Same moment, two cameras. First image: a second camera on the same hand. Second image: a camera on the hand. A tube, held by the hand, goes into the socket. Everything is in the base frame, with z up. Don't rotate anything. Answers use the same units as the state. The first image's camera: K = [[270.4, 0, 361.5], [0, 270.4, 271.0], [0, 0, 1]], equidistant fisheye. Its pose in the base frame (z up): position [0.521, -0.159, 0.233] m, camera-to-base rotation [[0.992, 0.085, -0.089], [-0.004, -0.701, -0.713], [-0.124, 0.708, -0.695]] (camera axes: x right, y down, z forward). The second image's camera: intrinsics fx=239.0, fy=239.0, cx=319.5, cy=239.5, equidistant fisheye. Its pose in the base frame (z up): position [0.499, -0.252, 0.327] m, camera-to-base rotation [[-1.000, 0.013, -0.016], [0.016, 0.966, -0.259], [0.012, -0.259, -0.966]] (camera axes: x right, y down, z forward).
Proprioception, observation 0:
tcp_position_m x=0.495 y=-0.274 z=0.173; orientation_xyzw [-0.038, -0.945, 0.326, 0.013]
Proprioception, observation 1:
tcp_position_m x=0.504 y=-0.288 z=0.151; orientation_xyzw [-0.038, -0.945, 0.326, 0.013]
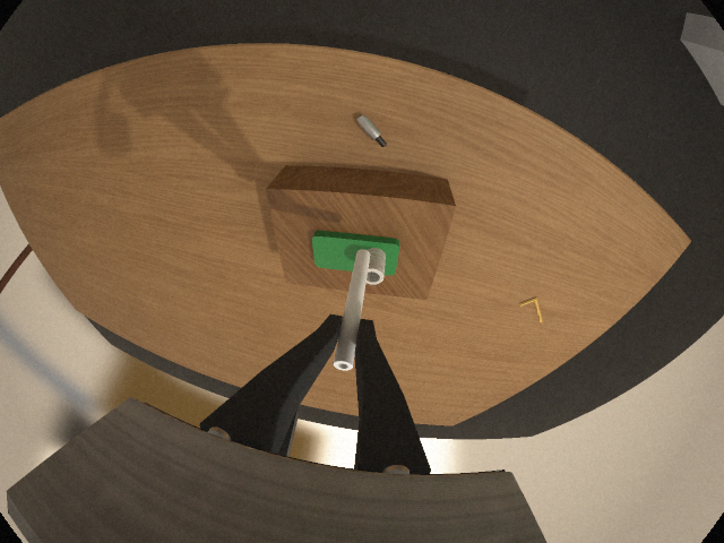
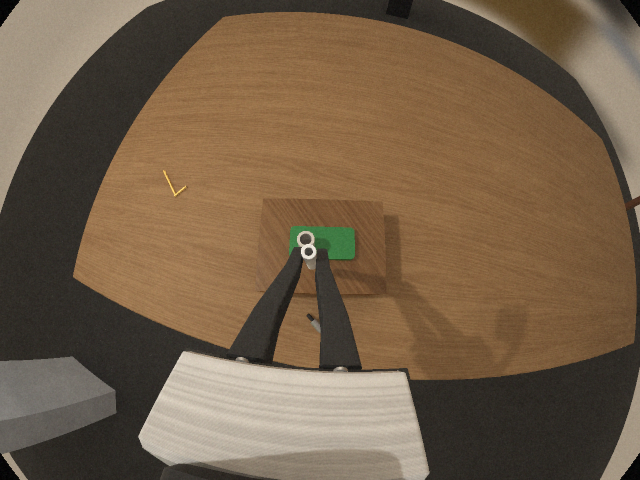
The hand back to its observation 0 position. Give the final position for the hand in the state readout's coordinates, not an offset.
x=0.495 y=-0.274 z=0.173
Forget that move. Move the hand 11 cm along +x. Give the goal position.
x=0.614 y=-0.288 z=0.151
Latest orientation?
[-0.038, -0.945, 0.326, 0.013]
